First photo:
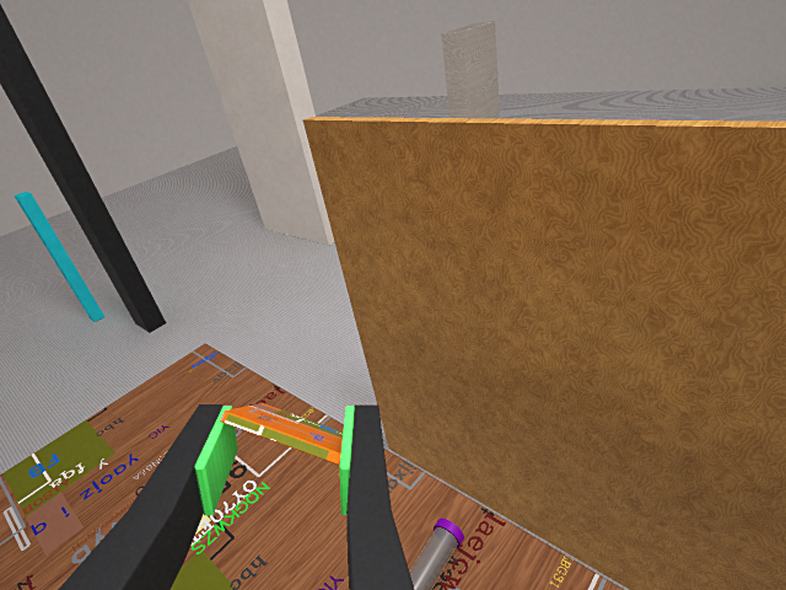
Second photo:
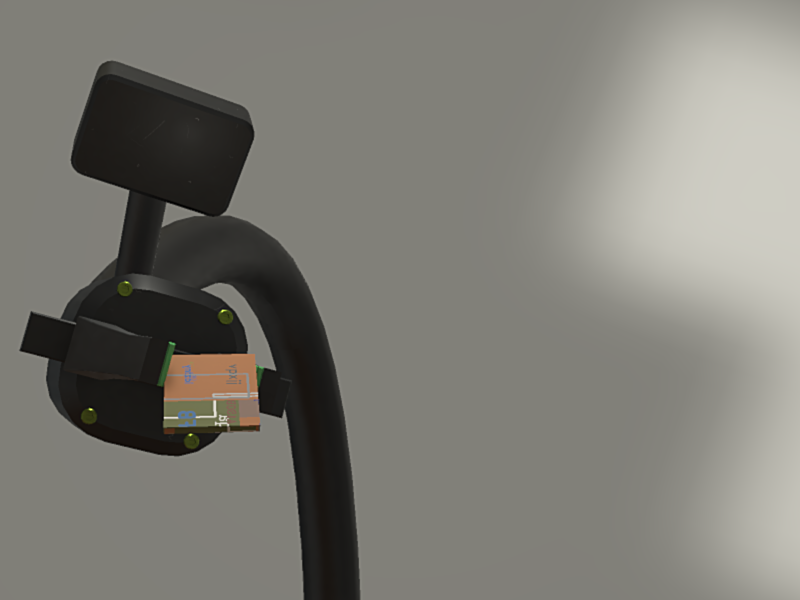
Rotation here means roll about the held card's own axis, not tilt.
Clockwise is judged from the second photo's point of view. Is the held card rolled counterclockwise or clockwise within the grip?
Counterclockwise
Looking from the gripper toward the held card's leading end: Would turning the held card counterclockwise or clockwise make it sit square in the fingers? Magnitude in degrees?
Counterclockwise, 19 degrees
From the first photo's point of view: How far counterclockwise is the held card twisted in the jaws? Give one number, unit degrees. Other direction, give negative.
-19
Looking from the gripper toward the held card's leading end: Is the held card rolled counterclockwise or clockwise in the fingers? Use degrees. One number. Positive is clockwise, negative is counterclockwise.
19
